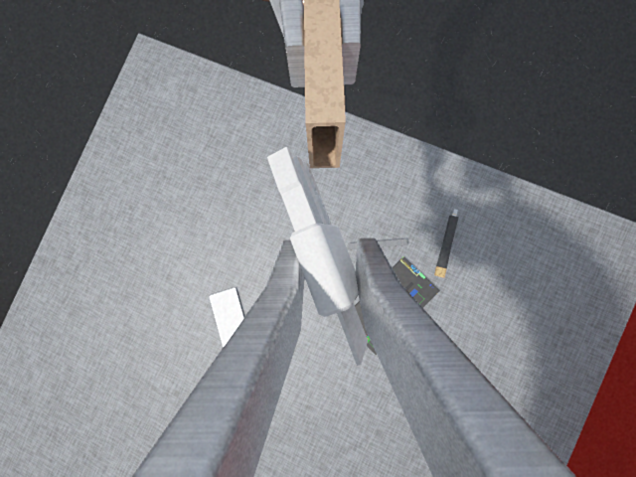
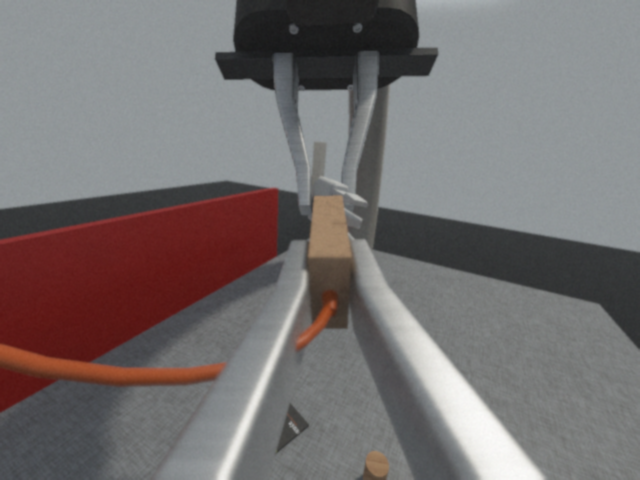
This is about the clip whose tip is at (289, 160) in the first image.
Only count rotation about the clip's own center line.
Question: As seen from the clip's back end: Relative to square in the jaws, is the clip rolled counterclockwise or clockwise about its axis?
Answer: Counterclockwise
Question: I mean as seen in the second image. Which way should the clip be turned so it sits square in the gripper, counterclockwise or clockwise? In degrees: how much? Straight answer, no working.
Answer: 17° counterclockwise
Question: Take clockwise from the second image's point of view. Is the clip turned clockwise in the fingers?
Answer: Yes
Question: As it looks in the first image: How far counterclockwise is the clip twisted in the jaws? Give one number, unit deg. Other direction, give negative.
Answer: 17
